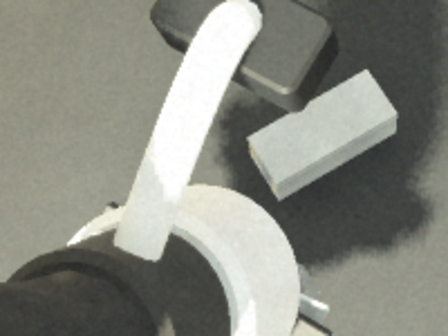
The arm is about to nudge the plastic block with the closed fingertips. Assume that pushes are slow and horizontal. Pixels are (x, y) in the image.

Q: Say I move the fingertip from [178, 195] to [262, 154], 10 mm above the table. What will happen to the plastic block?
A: It slides along with almost no turn.
